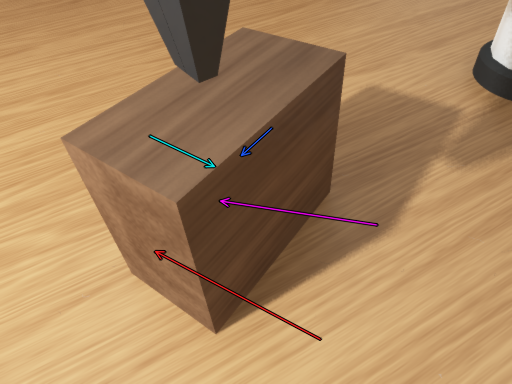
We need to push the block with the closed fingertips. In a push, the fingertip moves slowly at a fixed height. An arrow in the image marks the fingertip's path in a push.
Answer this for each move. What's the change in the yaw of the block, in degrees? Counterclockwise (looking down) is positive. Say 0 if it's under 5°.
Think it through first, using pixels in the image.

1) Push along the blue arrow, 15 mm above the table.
Center of mass: (230, 172)
Path: (271, 128) to (241, 155)
Looking along the push, its line passes 29 mm right of the center of mass.
Pushing on the right turns it counterclockwise.
Answer: 6
